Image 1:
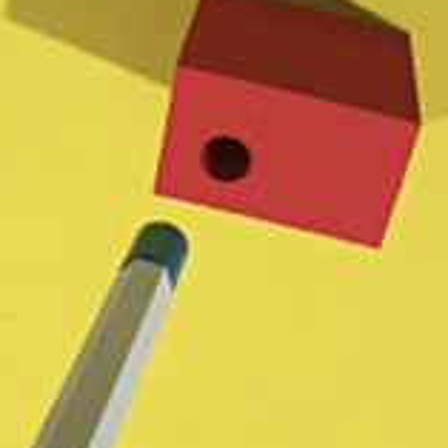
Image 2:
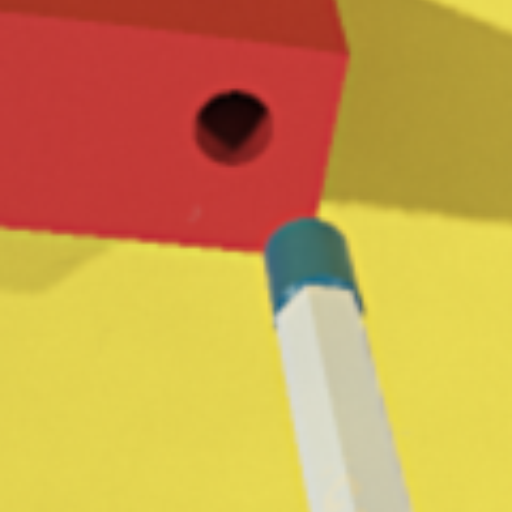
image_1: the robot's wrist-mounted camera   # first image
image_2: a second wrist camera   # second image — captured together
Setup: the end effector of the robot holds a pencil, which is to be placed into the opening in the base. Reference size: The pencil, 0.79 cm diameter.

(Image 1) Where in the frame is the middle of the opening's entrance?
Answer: [225, 159]
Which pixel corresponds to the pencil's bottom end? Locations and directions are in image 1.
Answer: [163, 242]
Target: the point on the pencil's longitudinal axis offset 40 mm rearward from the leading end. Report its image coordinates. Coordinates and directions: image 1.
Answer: [87, 414]
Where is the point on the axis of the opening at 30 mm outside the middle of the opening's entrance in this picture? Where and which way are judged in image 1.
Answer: [201, 265]
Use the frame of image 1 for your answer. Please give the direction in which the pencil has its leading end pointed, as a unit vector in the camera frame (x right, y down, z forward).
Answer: [0.33, -0.51, 0.79]
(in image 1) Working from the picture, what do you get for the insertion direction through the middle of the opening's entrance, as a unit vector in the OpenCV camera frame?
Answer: [0.29, -0.60, 0.75]
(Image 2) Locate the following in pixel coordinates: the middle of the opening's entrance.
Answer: [233, 128]
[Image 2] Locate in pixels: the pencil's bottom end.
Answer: [305, 249]
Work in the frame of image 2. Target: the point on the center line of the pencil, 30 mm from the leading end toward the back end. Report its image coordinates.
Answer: [349, 456]
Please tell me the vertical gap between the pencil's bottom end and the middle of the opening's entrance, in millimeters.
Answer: 27 mm
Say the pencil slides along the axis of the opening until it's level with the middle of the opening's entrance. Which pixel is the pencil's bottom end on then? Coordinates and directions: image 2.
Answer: [288, 136]
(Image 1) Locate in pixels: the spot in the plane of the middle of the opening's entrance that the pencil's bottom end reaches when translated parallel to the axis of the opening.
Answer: [189, 150]
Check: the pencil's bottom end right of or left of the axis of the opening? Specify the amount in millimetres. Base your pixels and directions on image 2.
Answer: right, 6 mm
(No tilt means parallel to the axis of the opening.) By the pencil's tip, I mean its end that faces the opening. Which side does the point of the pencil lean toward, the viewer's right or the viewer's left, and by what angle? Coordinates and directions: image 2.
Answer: The viewer's left, 2°
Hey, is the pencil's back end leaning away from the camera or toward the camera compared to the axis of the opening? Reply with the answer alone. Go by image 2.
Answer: away
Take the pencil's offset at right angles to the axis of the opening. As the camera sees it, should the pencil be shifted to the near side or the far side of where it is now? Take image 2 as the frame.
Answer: the near side
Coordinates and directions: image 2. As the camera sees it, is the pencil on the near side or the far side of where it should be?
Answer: the far side
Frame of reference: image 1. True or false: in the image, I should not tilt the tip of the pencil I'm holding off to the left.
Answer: False
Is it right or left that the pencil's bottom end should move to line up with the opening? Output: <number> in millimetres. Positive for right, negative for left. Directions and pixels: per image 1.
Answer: 6
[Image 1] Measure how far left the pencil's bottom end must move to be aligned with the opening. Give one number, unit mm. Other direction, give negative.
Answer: -6
